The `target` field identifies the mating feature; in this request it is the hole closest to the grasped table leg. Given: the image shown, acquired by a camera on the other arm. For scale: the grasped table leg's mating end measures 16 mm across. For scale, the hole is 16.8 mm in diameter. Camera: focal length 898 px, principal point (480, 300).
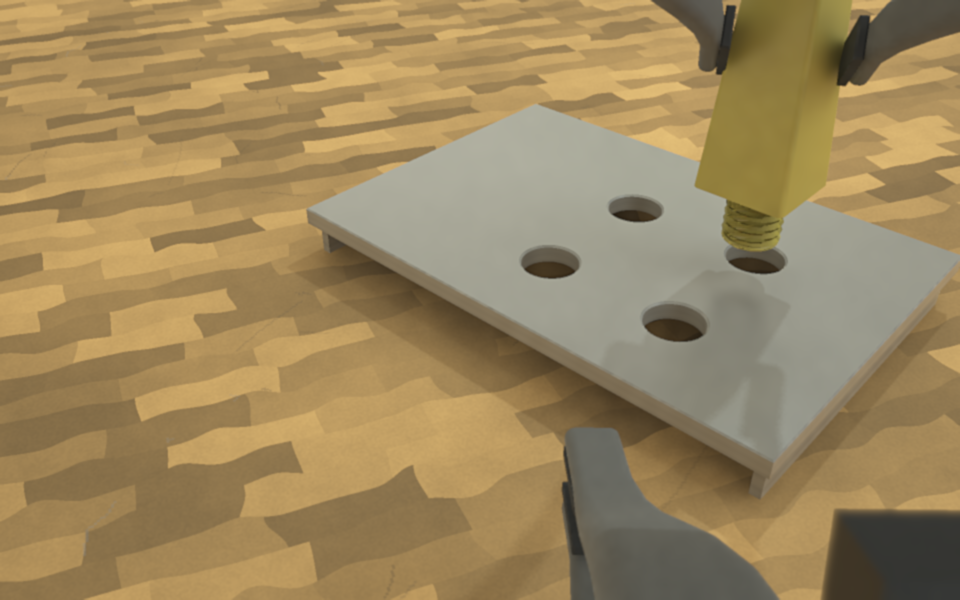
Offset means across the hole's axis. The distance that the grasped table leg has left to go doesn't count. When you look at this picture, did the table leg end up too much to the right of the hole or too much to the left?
left
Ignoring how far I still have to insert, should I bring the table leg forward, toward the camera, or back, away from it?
I should bring it back.
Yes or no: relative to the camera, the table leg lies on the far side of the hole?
No
